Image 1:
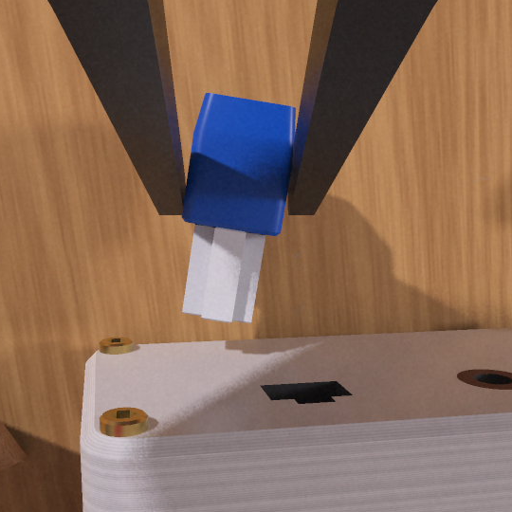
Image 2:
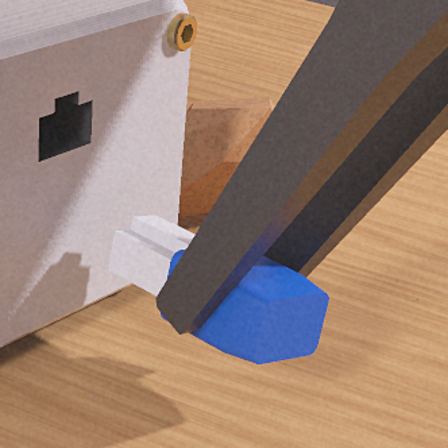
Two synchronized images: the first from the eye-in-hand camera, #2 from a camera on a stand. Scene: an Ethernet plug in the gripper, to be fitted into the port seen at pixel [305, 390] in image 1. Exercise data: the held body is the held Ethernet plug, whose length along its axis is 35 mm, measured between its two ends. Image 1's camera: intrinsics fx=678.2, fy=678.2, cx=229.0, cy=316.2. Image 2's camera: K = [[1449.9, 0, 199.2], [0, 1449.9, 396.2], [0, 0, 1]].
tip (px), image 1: (216,314)
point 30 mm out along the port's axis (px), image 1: (310,181)
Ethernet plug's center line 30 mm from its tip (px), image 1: (244,135)
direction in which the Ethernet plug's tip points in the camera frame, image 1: [-0.15, 0.97, 0.19]
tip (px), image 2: (137,247)
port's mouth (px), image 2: (65,130)
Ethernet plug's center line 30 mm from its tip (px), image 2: (268,315)
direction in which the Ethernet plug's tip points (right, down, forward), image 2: [-0.68, -0.41, 0.61]
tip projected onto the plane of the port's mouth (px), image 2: (101,232)
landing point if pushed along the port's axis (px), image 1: (217,357)

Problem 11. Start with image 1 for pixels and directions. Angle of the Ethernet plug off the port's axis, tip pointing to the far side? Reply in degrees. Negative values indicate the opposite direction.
-1

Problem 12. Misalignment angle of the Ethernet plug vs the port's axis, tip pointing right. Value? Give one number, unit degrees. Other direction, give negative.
-9

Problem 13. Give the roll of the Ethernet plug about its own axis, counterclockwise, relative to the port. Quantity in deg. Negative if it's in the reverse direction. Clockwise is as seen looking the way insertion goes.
-11

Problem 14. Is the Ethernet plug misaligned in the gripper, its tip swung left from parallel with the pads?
yes

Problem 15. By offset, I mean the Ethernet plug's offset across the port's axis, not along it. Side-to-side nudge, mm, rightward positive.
14.0 mm

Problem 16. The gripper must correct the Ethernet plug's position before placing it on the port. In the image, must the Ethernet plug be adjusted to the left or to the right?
To the right

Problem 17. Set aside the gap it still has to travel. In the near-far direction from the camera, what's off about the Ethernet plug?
It's too far from the camera.

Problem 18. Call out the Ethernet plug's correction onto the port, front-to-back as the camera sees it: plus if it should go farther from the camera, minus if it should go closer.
-17.5 mm

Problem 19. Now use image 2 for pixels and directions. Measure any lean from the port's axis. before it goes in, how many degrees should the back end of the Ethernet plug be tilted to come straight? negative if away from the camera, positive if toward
-8°

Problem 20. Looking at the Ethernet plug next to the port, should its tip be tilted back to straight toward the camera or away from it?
Its tip should be tilted back toward the camera.
